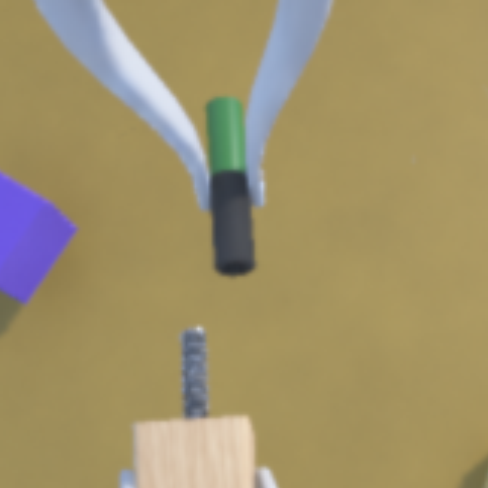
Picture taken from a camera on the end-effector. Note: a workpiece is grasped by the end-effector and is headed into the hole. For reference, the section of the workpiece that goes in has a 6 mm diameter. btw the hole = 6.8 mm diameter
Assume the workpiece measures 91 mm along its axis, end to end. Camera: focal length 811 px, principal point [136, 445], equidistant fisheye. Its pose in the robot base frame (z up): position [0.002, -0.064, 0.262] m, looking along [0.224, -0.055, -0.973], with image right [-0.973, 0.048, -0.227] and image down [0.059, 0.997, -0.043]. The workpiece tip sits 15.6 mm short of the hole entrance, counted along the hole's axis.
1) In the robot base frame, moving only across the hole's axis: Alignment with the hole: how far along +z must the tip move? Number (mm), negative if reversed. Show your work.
Move right ≈ 10.2 mm, along [-0.99, 0.02, -0.12]
Move to the far side ≈ 0.4 mm, along [0.13, 0.16, -0.98]
z: 10.2 × -0.12 + 0.4 × -0.98 = -1.6 mm
Final answer: -1.6
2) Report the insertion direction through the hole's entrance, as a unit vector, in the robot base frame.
[0.00, -0.99, -0.16]
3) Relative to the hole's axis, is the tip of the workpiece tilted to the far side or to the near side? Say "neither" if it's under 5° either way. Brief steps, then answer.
If it were straight, the workpiece would be seen about 70° from end-on
It's seen about 70° from end-on
Its rear end leans 70 - 70 = 0°
Final answer: neither
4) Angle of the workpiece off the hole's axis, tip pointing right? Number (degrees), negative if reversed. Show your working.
Tip at [193, 332]
30 mm back along its center line: [197, 463]
If it were straight, that would be at [197, 463]
The difference has a component of 0.1 px right
At about 4.6 px/mm, that's 0.1 / 4.6 = 0.0 mm
Its rear end leans asin(0.0 / 30) = 0° that way
Final answer: 0
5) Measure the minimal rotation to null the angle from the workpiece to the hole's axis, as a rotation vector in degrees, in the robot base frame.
[0, 0, 0]
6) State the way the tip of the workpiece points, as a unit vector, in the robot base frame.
[0.00, -0.99, -0.16]
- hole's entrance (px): [234, 268]
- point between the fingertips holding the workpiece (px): [194, 480]
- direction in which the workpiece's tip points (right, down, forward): [-0.01, -0.98, 0.21]
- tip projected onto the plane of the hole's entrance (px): [191, 270]
